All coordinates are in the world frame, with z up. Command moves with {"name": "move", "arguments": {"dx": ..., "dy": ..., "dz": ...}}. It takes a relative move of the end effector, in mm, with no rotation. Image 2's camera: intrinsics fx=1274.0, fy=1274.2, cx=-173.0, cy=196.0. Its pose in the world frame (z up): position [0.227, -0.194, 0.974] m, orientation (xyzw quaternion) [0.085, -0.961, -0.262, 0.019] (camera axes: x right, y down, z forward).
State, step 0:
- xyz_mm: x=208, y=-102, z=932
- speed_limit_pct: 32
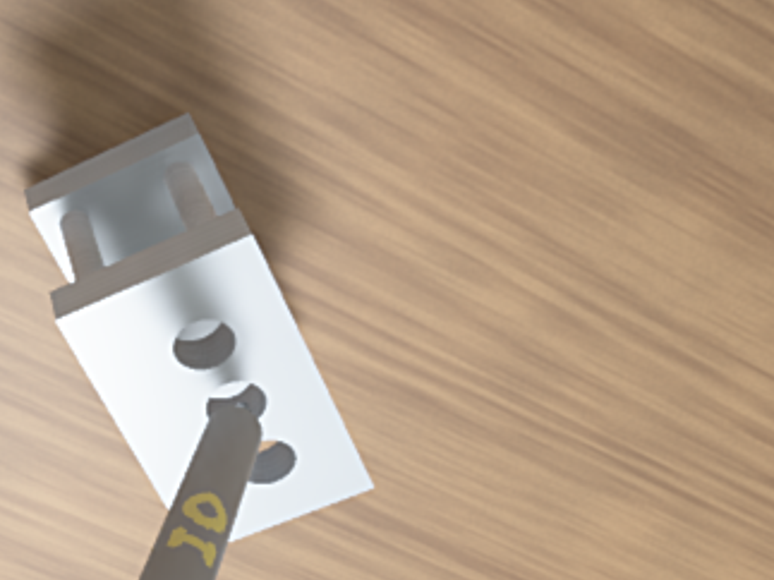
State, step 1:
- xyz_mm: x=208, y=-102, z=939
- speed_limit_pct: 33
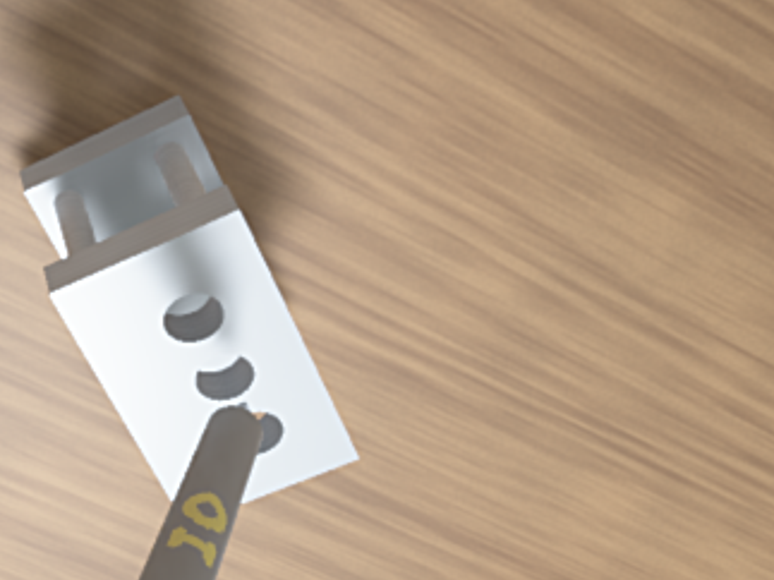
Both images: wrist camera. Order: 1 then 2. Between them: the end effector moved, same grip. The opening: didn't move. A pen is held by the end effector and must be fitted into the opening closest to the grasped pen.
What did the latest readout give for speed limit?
33%

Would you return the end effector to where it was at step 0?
{"name": "move", "arguments": {"dx": 0, "dy": 0, "dz": -7}}

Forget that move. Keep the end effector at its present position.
{"name": "move", "arguments": {"dx": 0, "dy": 0, "dz": 0}}

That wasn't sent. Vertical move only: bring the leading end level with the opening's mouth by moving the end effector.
{"name": "move", "arguments": {"dx": 0, "dy": 0, "dz": -7}}
